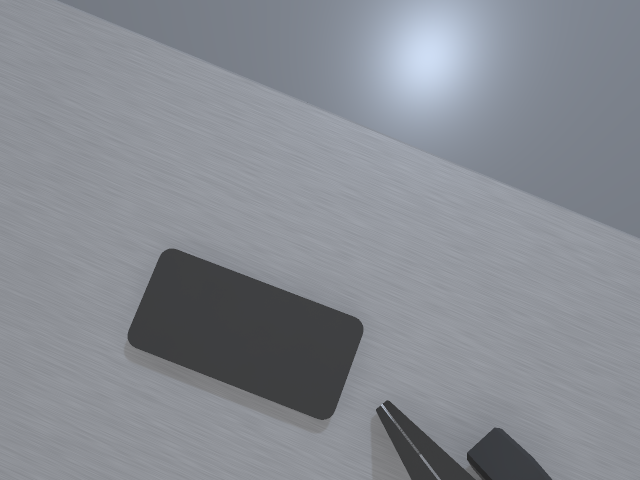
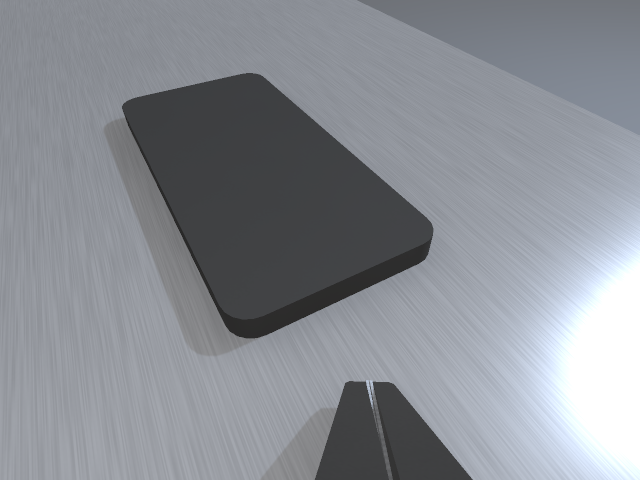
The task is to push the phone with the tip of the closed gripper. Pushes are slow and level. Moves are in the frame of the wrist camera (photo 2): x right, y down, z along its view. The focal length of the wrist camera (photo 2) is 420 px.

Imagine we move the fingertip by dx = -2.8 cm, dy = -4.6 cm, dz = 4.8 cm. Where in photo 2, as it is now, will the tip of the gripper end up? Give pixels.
[276, 215]

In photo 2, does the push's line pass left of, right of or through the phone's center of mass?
Through it

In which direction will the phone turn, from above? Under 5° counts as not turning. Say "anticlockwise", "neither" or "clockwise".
neither

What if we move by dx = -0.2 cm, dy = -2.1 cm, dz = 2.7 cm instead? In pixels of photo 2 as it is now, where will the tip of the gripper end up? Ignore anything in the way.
[353, 291]

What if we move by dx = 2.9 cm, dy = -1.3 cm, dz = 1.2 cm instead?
[467, 324]
